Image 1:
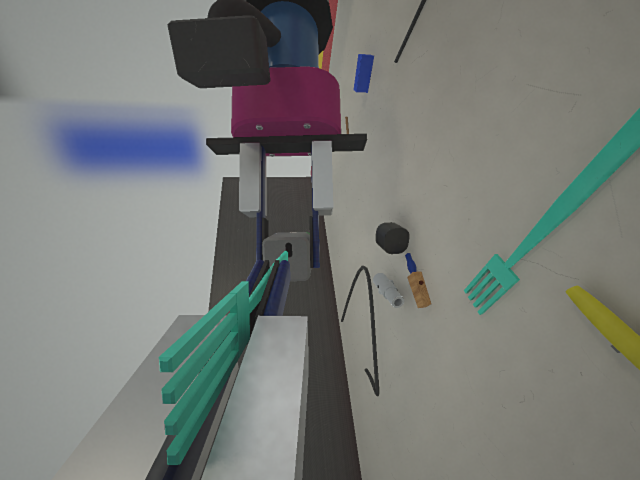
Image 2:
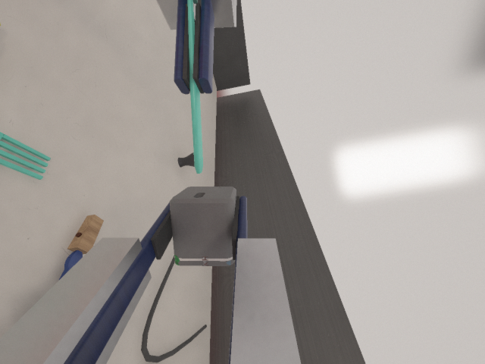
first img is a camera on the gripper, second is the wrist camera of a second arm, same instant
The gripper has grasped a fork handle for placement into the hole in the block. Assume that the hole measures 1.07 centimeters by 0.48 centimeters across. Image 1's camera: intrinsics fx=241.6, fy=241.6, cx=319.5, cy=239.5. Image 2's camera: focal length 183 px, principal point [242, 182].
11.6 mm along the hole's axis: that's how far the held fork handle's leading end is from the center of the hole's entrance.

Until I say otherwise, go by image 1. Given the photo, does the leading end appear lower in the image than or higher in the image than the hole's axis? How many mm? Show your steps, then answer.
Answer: Leading end at [286, 256], hole at [288, 250]
Gap along the axis ≈ 11.6 mm
Pushed straight in, it lands at [289, 253]
Its miss has a component of 3.2 px down in the image
Scale that way ≈ 1.4 px/mm
Offset = 3.2 / 1.4 = 2.3 mm
So: lower, 2.3 mm
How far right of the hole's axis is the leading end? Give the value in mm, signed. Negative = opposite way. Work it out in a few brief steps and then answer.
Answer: Leading end at [286, 256], hole at [288, 250]
Gap along the axis ≈ 11.6 mm
Pushed straight in, it lands at [289, 253]
Its miss has a component of 0.2 px right
Scale that way ≈ 1.42 px/mm
Offset = 0.2 / 1.42 = 0.1 mm
So: 0.1
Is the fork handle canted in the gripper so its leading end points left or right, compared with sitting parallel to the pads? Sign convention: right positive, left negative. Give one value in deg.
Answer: 0
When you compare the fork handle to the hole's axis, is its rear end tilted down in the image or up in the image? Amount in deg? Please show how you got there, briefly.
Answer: Leading end at [286, 256]
50 mm back along its center line: [269, 278]
If it were straight, that would be at [269, 278]
The difference has a component of 0.0 px up in the image
At about 2.16 px/mm, that's 0.0 / 2.16 = 0.0 mm
Its rear end leans asin(0.0 / 50) = 0° that way
So: 0°
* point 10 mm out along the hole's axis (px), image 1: [286, 252]
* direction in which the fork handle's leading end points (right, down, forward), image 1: [0.01, -0.13, 0.99]
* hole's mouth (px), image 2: [199, 195]
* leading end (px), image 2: [199, 173]
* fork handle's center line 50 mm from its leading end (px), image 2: [194, 71]
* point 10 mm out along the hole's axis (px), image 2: [198, 176]
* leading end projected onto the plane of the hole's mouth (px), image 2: [200, 193]
